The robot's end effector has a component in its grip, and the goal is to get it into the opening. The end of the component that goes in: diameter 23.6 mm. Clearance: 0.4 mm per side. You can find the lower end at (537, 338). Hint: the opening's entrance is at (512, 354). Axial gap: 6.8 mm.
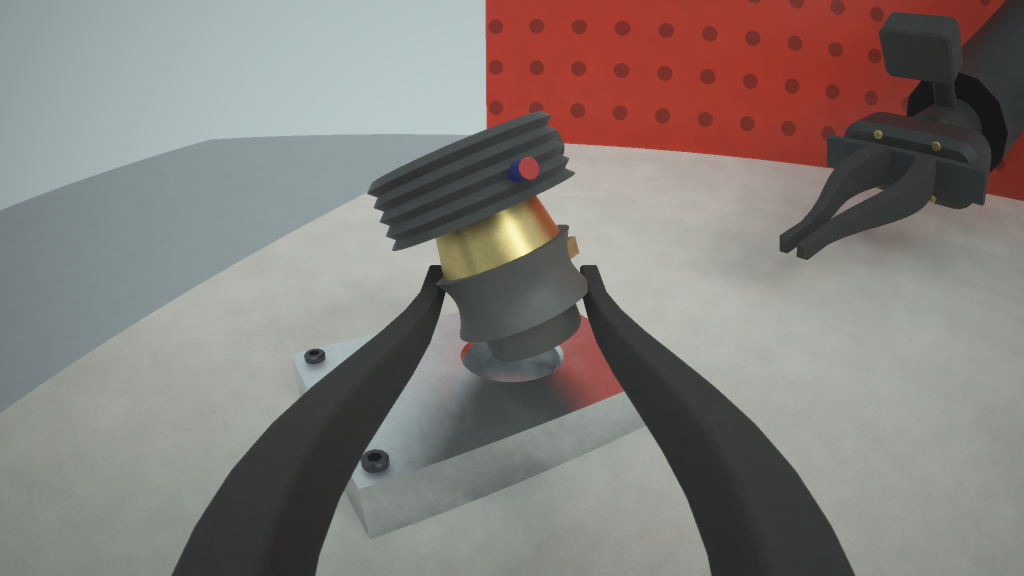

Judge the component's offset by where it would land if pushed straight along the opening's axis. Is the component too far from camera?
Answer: No
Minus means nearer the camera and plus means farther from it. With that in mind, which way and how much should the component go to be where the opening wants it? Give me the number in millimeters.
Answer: +4 mm
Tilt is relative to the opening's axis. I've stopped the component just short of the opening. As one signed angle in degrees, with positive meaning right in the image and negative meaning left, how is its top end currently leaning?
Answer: -22.7°
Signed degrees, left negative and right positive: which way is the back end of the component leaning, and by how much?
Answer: -22.7°
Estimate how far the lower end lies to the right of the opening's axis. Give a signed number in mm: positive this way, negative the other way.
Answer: 6
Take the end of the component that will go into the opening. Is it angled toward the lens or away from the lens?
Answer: Toward the lens
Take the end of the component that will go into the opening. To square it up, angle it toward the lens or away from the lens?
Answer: Away from the lens
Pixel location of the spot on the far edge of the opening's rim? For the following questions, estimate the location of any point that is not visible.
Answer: (513, 332)
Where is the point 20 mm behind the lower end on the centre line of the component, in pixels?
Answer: (505, 263)
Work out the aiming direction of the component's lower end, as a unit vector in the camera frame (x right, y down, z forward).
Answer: [0.38, 0.90, 0.22]
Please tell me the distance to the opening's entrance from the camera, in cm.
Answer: 14.7 cm
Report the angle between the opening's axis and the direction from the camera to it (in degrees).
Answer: 60.1
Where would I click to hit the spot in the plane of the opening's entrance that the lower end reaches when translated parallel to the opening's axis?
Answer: (537, 362)
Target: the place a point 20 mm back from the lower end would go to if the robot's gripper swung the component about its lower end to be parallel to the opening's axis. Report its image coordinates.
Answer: (539, 261)
